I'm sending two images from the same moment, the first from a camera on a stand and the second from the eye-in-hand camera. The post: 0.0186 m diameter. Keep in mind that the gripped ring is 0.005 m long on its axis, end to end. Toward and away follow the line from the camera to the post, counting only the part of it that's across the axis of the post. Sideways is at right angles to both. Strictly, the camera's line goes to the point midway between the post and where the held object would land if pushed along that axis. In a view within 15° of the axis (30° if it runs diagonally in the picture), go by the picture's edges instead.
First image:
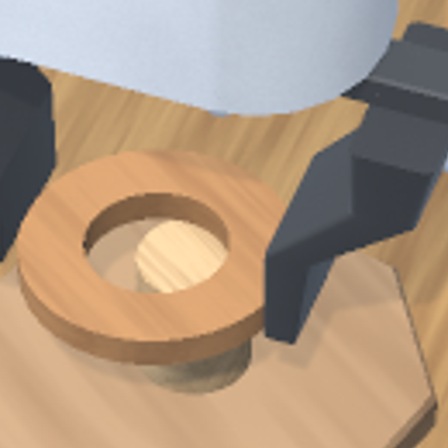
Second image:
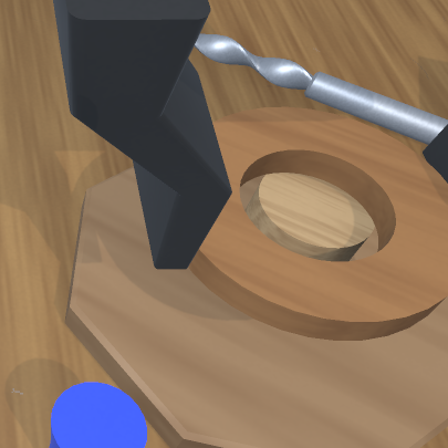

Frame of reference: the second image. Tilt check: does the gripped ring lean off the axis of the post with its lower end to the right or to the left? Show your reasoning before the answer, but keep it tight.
Lower end at (302,224)
10 mm back along its center line: (328,182)
If it were straight, that would be at (330,182)
The difference has a component of 1.9 px to the left
At about 7.27 px/mm, that's 1.9 / 7.27 = 0.3 mm
Its upper end leans asin(0.3 / 10) = 2° that way, so its lower end points to the right
Answer: Right

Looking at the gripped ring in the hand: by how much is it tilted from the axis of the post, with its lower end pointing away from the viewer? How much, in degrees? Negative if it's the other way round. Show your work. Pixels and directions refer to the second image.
Lower end at (302,224)
10 mm back along its center line: (328,182)
If it were straight, that would be at (330,182)
The difference has a component of 1.1 px toward the viewer
At about 4.6 px/mm, that's 1.1 / 4.6 = 0.2 mm
Its upper end leans asin(0.2 / 10) = 1° that way, so its lower end points away from the viewer
Answer: 1

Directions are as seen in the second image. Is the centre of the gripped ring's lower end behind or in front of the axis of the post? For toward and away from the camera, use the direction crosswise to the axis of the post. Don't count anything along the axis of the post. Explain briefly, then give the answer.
The second image: lower end at (302,224), post at (316,203)
The first image: lower end at (157,268), post at (195,258)
Let g be the gap along the axis, d the offset away from the second image's camera, and s the offset to the right in the second image
s ≈ 0.0 mm
In the second image it looks -3.9 mm out along the axis: 0.75 g + 0.66 d = -3.9
In the first image it looks -5.9 mm across the axis (right is positive): 0.87 d + 0.5 s = -5.9
Solving: g = 0.8 mm, d = -6.8 mm
Answer: In front

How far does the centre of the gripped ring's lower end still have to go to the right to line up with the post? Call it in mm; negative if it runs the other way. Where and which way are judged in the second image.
0.0

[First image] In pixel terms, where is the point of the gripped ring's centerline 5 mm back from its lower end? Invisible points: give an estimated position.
(156,244)

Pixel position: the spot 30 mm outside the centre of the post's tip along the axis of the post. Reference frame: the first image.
(199,115)

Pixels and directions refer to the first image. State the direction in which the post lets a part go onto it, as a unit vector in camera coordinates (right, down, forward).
[-0.03, 0.78, 0.63]

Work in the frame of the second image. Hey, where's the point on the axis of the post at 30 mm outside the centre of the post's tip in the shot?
(417,56)

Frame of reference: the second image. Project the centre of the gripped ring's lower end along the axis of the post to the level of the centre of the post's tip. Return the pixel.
(299,228)

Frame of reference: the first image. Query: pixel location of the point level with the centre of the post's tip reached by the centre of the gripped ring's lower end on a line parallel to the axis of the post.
(157,272)

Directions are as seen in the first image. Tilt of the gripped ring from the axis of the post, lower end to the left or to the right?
Right

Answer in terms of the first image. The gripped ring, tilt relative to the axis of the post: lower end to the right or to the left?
Right

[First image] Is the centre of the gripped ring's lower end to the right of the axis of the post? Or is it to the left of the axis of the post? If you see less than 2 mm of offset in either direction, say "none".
Left
